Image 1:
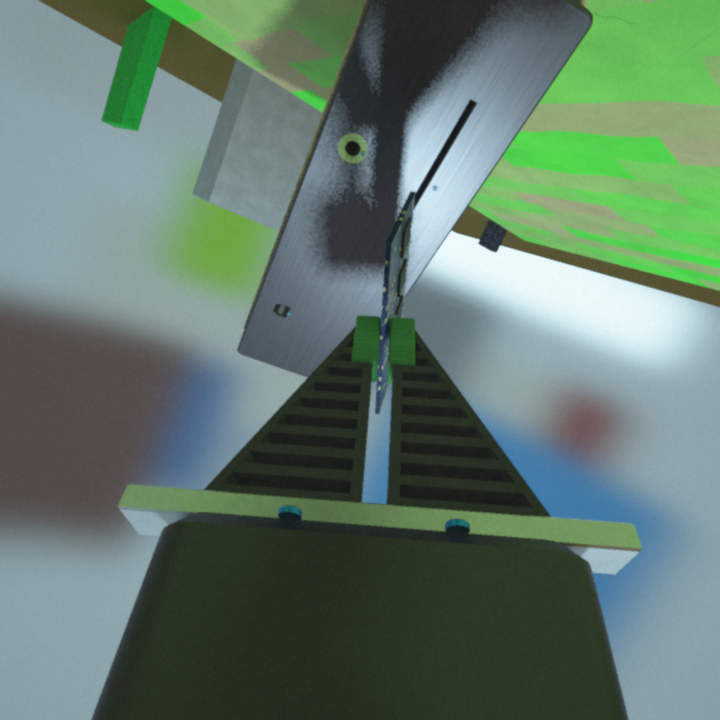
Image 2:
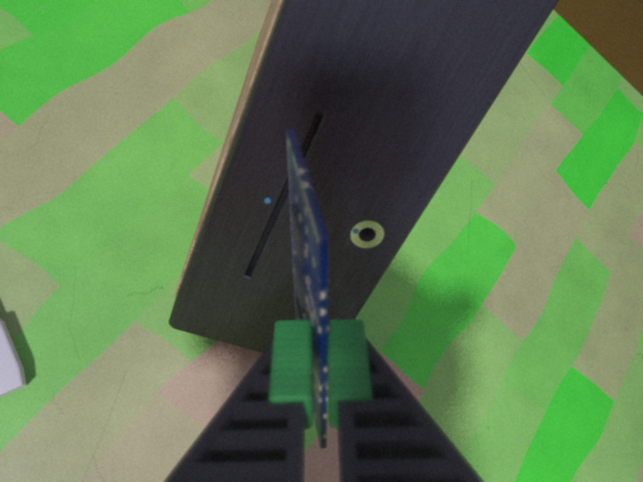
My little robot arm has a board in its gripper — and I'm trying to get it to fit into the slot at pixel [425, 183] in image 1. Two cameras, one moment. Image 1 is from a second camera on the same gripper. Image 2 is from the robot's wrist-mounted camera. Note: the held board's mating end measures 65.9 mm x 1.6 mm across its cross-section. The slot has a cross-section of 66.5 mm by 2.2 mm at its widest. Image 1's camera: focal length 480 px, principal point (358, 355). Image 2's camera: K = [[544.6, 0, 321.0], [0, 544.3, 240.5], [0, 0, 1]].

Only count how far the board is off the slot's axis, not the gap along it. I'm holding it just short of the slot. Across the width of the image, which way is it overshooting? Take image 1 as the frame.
To the left.
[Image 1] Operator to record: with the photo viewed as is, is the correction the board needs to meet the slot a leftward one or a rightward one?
Rightward
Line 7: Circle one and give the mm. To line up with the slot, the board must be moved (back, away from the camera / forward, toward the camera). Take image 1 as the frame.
Forward, toward the camera, 14 mm
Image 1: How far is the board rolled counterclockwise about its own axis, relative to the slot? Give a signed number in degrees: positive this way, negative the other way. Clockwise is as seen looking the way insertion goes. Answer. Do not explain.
24
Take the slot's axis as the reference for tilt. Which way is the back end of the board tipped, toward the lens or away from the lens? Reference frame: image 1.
Toward the lens
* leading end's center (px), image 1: (404, 281)
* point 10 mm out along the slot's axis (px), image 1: (425, 196)
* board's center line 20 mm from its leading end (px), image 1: (392, 313)
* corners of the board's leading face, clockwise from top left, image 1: (410, 194), (415, 195), (399, 349), (395, 348)
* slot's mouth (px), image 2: (280, 204)
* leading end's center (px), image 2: (295, 248)
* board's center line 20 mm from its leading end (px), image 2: (310, 309)
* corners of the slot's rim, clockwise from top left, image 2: (316, 116), (322, 119), (251, 276), (245, 274)
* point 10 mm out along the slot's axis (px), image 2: (278, 221)
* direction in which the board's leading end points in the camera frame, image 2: [-0.20, -0.65, 0.74]
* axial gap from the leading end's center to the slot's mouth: 44 mm
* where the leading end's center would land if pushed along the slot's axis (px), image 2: (298, 162)
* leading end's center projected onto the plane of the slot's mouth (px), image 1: (405, 217)
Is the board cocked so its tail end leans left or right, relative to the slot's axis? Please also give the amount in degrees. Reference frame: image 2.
11 degrees right
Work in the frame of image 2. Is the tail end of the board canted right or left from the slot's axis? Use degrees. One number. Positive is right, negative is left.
11
